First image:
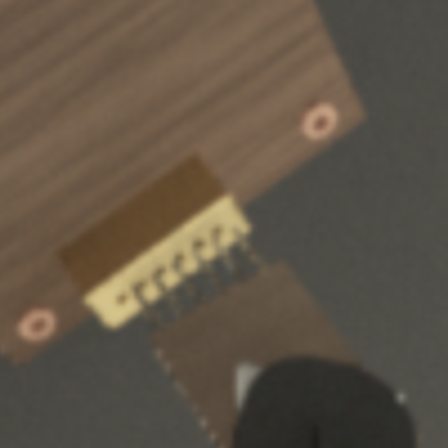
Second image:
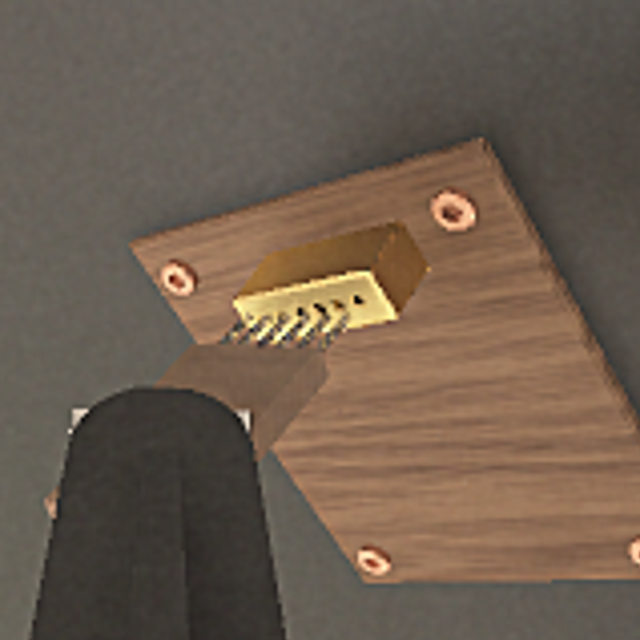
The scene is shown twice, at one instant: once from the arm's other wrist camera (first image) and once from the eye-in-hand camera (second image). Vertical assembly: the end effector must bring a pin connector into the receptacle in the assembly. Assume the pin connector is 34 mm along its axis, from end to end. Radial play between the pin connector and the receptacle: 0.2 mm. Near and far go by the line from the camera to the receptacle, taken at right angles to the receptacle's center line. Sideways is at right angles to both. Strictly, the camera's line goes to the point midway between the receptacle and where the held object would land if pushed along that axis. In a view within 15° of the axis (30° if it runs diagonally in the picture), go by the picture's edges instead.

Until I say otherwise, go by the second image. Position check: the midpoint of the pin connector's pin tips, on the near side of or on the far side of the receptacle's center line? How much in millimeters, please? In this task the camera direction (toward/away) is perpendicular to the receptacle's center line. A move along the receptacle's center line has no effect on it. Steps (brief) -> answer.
The second image: leading end at (297,316), receptacle at (310,311)
The first image: leading end at (184,257), receptacle at (170,265)
Let g be the gap along the axis, d the offset away from the second image's camera, and s the offset to the right in the second image
s ≈ -0.8 mm
In the second image it looks 1.2 mm out along the axis: 0.76 g + 0.65 d = 1.2
In the first image it looks 0.2 mm out along the axis: 0.74 g - 0.38 d - 0.56 s = 0.2
Solving: g = 0.4 mm, d = 1.4 mm
=> 1.4 mm to the far side
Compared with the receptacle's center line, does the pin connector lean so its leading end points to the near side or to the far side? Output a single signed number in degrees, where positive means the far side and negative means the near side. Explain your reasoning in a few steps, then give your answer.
Leading end at (297,316)
10 mm back along its center line: (248,371)
If it were straight, that would be at (253,379)
The difference has a component of 3.1 px to the near side
At about 5.92 px/mm, that's 3.1 / 5.92 = 0.5 mm
Its back end leans asin(0.5 / 10) = 3° that way, so its leading end points to the far side
=> 3
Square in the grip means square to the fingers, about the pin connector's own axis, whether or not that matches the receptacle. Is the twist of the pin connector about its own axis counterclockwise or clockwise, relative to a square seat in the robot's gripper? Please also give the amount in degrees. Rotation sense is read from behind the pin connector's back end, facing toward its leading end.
26 deg counterclockwise
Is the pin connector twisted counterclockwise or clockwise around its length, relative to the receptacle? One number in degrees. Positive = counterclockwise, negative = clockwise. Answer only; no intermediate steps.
-11
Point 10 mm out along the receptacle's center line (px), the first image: (210,324)
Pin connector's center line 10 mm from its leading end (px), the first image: (229,320)
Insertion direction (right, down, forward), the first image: [-0.47, -0.67, 0.57]
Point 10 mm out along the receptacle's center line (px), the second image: (266,374)
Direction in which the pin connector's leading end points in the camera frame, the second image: [0.56, -0.61, 0.57]
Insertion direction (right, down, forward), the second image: [0.50, -0.68, 0.53]
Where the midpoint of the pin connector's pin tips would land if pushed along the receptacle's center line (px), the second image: (298,314)
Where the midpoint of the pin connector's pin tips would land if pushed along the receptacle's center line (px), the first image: (182,255)
